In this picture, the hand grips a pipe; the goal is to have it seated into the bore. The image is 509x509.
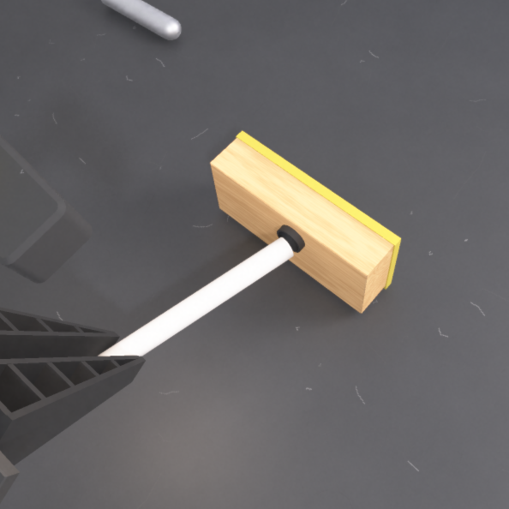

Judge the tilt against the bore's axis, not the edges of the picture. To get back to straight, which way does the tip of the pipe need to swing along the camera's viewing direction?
Away from the camera
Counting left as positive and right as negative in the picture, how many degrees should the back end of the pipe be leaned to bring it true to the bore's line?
-13°
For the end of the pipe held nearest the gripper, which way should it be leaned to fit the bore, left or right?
right
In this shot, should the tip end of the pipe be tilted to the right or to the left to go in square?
It should be tilted to the left.
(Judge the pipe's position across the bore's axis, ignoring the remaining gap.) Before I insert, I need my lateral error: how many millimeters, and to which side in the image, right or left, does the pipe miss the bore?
1.3 mm, right
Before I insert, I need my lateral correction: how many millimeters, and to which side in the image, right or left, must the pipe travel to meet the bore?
1.3 mm, left
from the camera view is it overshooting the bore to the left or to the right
to the right
